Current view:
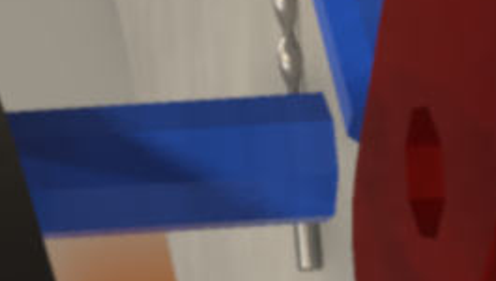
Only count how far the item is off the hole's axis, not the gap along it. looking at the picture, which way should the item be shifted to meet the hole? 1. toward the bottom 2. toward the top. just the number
1
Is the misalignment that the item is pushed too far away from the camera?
No
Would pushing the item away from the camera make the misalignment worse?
No
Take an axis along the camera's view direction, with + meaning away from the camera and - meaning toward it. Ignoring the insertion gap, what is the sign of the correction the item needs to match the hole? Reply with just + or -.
+
